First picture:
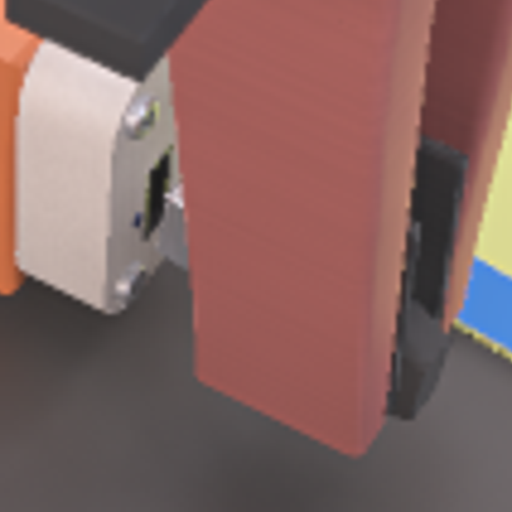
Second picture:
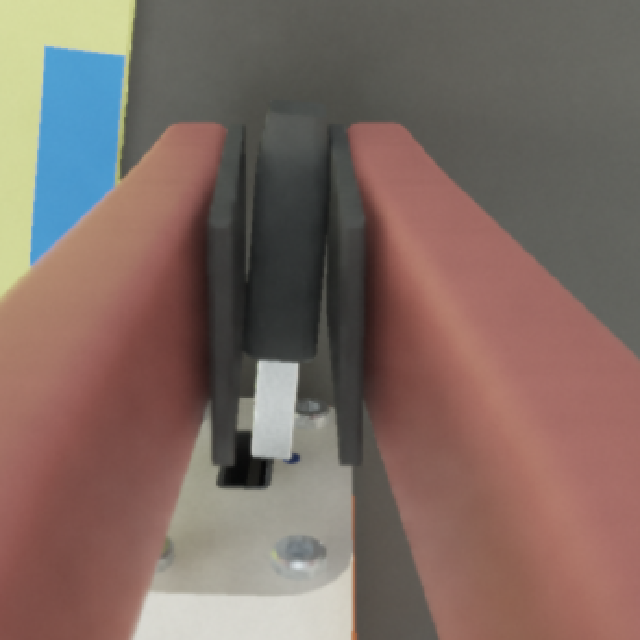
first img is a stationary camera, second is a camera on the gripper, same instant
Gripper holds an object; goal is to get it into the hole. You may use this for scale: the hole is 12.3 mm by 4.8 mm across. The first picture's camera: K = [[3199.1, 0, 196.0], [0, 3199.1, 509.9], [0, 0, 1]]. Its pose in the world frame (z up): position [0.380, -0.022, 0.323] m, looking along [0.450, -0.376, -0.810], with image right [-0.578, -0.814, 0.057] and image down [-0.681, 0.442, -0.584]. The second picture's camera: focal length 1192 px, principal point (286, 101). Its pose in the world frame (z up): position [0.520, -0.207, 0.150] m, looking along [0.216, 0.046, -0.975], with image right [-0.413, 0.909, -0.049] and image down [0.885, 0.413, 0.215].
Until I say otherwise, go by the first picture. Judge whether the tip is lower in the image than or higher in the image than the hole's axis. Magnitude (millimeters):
1.4 mm lower
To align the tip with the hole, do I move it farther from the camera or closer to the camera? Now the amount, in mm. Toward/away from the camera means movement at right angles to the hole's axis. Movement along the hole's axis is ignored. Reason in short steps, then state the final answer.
The first picture: tip at (170, 212), hole at (157, 193)
The second picture: tip at (271, 437), hole at (247, 458)
Let g be the gap along the axis, d the offset away from the first picture's camera, and s the offset downward in the first picture
s ≈ 1.4 mm
In the first picture it looks 2.5 mm out along the axis: 0.95 g + 0.31 d = 2.5
In the second picture it looks 2.8 mm across the axis (right is positive): -0.55 d + 0.84 s = 2.8
Solving: g = 3.6 mm, d = -3.0 mm
=> 3.0 mm farther
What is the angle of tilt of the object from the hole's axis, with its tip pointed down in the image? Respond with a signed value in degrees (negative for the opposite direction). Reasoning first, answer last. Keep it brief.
Tip at (170, 212)
30 mm back along its center line: (369, 341)
If it were straight, that would be at (382, 314)
The difference has a component of 30.1 px down in the image
At about 8.2 px/mm, that's 30.1 / 8.2 = 3.7 mm
Its back end leans asin(3.7 / 30) = 7° that way, so its tip points up in the image
=> -7
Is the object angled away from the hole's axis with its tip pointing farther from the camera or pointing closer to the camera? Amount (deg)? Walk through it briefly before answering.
If it were straight, the object would be seen about 73° from end-on
It's seen about 75° from end-on
Its back end leans 75 - 73 = 2° farther from the camera, so its tip points closer to the camera
=> 2 degrees closer
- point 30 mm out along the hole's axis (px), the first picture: (366, 293)
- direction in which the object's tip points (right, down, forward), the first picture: [-0.81, -0.55, 0.21]
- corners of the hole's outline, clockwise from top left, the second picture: (232, 433), (271, 434), (264, 486), (222, 485)
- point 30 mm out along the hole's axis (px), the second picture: (245, 217)
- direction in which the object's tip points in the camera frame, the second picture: [-0.08, 0.99, 0.11]
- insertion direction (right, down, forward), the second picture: [0.00, 0.98, 0.22]
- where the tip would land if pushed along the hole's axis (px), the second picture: (271, 465)
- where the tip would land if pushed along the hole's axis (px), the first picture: (146, 200)
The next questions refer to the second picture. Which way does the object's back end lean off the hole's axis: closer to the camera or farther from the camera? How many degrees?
6 degrees farther
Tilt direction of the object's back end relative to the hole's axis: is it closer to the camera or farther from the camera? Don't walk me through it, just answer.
farther
